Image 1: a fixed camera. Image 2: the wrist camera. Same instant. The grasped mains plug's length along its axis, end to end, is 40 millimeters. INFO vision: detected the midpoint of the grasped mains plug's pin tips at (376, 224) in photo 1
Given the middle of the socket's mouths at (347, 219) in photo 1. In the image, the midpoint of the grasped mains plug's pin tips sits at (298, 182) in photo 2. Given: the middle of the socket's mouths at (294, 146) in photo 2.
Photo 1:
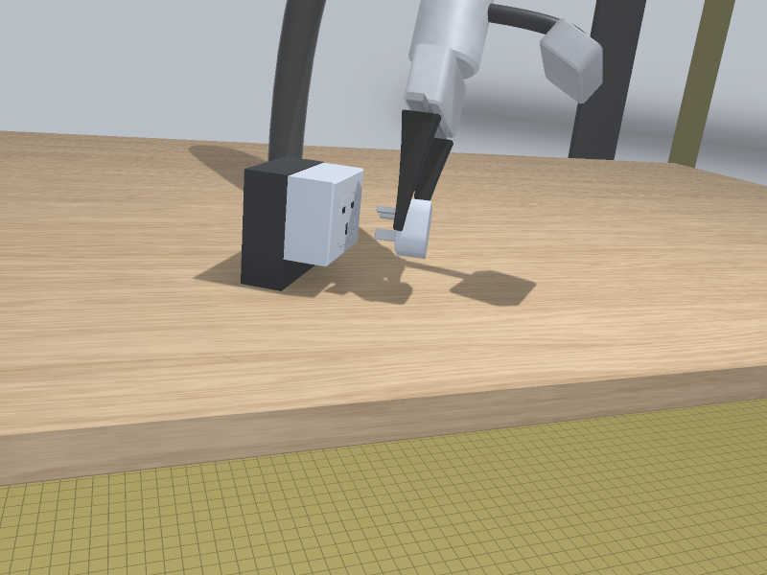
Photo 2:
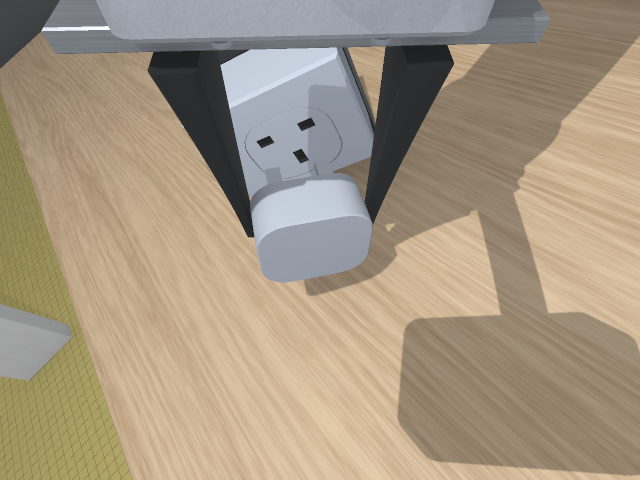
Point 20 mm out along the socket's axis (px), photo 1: (372, 223)
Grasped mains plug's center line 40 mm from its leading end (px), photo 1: (428, 230)
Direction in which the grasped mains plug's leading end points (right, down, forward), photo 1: [-0.99, -0.13, 0.10]
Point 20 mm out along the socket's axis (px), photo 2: (297, 176)
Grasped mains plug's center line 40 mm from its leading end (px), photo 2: (316, 252)
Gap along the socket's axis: 23.6 mm
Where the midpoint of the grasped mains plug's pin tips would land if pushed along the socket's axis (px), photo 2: (294, 146)
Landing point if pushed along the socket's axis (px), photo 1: (347, 219)

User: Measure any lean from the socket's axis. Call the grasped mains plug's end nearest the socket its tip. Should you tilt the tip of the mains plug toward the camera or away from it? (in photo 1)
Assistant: away

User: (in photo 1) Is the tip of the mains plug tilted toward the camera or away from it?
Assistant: toward

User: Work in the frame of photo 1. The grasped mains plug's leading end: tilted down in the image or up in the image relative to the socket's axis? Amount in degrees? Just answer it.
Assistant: Down, 2°

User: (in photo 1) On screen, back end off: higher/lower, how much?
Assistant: Higher, 2°

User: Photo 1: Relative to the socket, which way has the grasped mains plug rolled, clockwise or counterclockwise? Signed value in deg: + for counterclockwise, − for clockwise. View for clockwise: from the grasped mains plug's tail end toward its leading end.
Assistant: -23
